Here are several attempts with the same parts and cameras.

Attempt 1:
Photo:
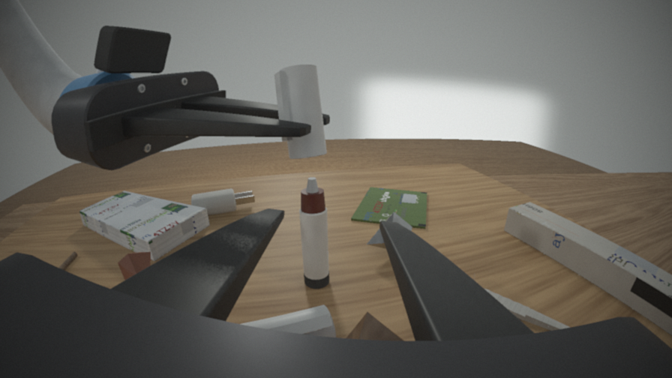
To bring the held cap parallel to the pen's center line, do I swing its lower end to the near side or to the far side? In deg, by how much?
8° to the far side
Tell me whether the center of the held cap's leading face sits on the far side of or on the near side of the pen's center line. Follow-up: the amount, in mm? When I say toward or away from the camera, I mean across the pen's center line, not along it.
4 mm to the near side
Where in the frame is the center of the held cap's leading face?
[308, 156]
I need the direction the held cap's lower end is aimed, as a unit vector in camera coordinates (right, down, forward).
[0.11, 0.97, 0.23]
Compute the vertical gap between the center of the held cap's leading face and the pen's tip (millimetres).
12

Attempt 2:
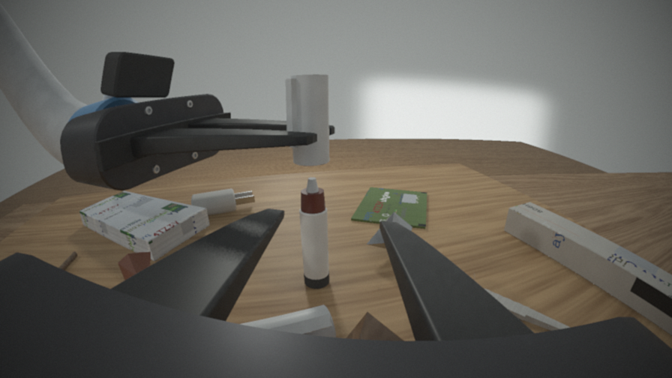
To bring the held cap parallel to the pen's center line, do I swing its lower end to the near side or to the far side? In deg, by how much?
0°
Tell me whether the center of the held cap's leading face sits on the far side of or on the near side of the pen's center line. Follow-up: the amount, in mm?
0 mm
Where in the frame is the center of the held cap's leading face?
[311, 161]
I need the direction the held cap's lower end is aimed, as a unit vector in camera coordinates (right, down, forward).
[0.00, 0.94, 0.35]
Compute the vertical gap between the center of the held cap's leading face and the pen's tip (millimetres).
8

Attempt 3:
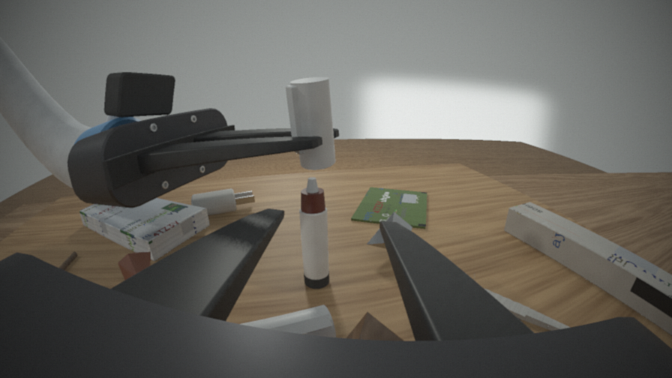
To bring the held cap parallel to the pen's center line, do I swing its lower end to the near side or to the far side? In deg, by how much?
10° to the near side
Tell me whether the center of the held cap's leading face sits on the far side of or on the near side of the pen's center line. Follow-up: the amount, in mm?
3 mm to the far side
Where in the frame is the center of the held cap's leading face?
[318, 162]
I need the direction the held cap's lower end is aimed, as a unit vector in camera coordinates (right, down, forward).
[0.06, 0.86, 0.51]
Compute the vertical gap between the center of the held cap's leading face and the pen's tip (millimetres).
7
